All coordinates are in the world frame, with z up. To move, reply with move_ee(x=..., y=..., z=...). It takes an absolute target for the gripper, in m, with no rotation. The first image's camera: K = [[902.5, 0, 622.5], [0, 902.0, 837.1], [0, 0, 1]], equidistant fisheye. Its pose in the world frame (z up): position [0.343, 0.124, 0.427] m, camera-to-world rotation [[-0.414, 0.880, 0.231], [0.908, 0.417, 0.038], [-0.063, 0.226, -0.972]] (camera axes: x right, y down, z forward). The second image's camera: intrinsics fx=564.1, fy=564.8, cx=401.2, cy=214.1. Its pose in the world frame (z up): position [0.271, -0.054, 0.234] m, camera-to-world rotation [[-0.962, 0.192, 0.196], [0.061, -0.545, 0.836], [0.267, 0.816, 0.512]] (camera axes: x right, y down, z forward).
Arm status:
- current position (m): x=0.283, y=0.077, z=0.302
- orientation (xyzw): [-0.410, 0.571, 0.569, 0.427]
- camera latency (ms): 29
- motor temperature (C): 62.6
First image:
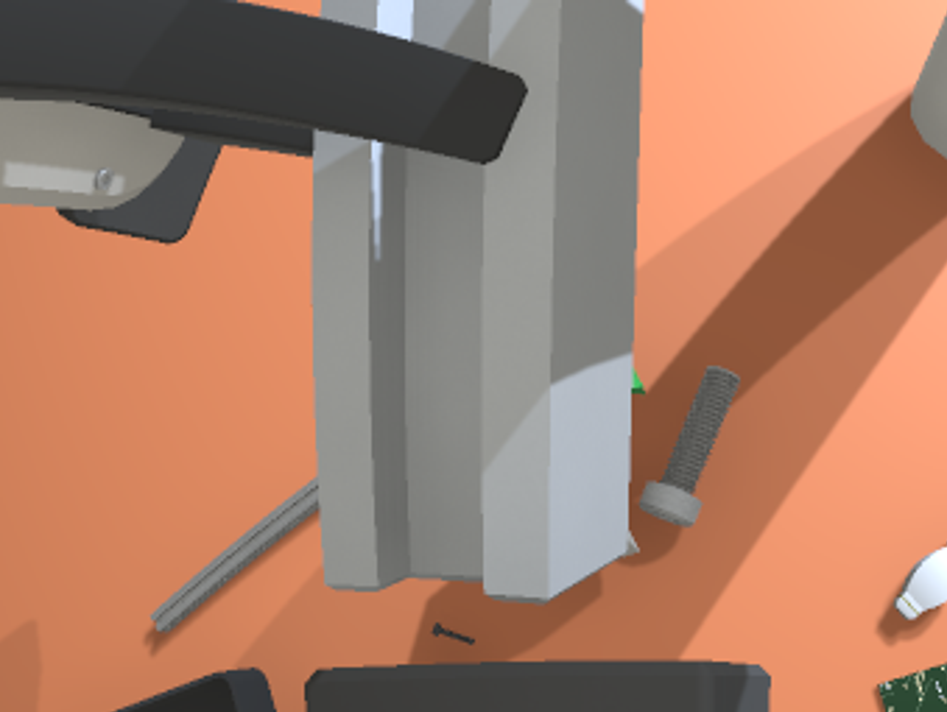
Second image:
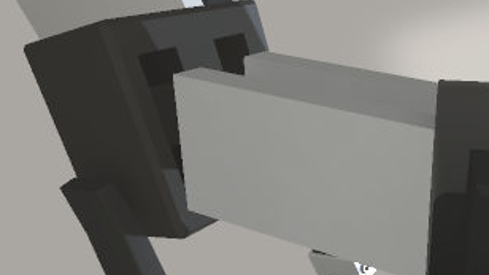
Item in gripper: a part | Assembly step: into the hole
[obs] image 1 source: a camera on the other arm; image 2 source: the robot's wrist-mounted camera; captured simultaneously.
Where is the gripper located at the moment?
x=0.283, y=0.077, z=0.302
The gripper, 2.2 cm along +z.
move_ee(x=0.283, y=0.077, z=0.324)
